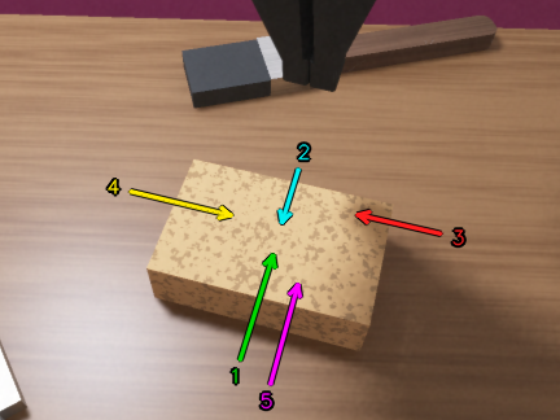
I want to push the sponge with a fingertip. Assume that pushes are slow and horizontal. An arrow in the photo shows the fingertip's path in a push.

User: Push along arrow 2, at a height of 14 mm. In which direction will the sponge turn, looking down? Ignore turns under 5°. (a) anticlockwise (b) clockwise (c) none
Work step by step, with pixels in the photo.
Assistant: The push goes from (298, 169) to (282, 222).
In the photo, it goes mostly down.
The center of mass is at (273, 251).
The push's line passes through the center of mass.
Pushing down, through the center of mass, slides it with almost no turn.
Answer: c
